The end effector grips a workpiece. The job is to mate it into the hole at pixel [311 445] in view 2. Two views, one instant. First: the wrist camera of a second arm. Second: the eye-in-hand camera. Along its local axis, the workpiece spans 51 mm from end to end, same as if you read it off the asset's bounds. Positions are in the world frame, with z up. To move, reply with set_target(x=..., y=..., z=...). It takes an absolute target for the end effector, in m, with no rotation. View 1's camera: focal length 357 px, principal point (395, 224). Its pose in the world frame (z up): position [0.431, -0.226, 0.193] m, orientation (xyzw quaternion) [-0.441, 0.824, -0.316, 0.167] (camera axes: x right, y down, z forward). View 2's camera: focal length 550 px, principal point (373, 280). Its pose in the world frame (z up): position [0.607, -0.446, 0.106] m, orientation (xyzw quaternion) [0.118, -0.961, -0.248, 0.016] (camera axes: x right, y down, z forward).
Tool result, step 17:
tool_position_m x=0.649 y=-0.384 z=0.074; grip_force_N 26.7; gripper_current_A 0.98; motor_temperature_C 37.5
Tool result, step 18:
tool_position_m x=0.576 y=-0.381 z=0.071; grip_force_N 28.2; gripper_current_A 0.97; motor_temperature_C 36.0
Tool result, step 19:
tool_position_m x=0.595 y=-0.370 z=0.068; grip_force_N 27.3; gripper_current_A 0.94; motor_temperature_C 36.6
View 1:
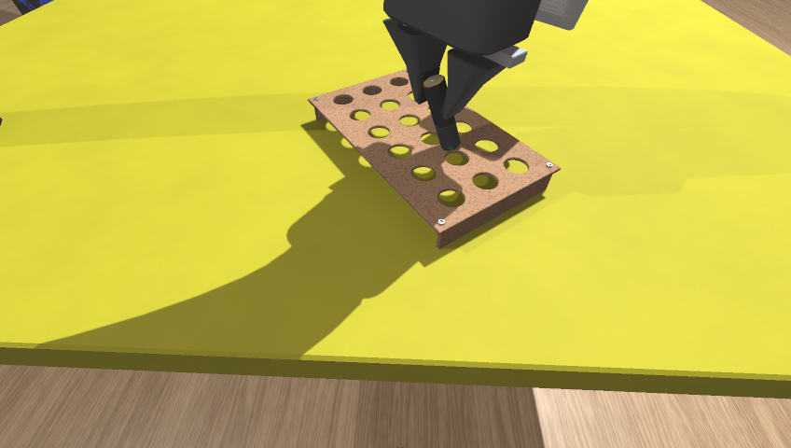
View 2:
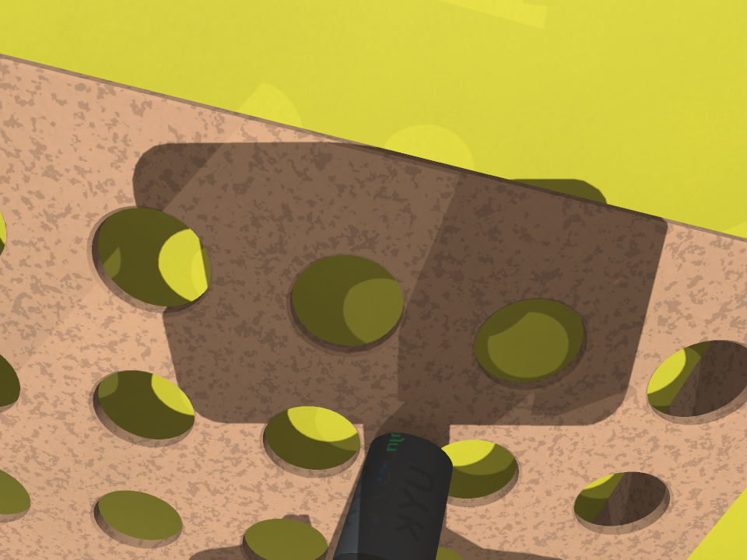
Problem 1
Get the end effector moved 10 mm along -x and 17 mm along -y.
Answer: set_target(x=0.585, y=-0.387, z=0.068)
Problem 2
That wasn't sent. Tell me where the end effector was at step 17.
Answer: x=0.649 y=-0.384 z=0.074
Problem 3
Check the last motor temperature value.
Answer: 36.6 C
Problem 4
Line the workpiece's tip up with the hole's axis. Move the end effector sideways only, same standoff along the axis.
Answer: set_target(x=0.612, y=-0.366, z=0.068)
